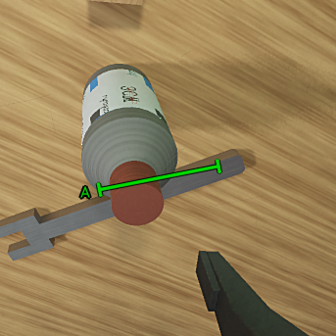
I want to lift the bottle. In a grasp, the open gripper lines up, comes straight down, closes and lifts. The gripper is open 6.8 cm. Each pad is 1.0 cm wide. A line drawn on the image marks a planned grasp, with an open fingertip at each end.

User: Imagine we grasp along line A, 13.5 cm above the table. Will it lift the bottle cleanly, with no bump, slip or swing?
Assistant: Yes.
